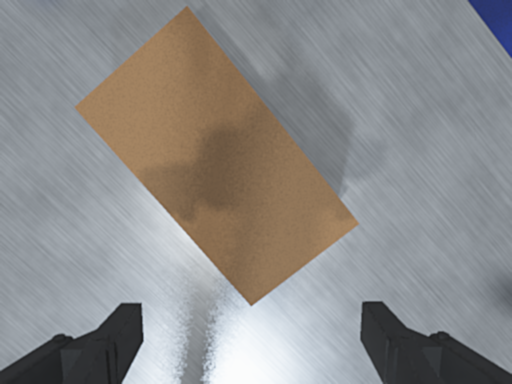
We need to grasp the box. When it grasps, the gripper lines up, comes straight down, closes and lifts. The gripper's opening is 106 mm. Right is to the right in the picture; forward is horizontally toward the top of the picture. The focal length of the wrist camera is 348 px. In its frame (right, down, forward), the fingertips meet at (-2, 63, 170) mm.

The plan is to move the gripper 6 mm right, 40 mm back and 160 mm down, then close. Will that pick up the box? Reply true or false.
false
